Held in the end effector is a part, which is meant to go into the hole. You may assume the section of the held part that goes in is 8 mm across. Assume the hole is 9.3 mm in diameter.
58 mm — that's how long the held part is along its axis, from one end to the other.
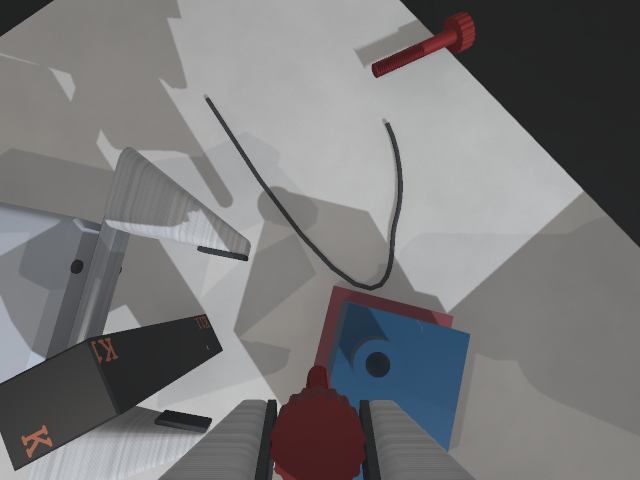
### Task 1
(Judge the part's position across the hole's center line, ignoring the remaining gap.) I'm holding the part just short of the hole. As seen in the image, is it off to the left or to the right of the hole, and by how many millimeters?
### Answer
To the left, 22 mm

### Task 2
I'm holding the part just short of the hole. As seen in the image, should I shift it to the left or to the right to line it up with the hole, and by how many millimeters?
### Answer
To the right, 22 mm

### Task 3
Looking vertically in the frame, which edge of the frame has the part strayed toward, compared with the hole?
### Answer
The bottom edge

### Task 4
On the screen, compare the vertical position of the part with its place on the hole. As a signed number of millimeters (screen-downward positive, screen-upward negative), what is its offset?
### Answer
+3 mm
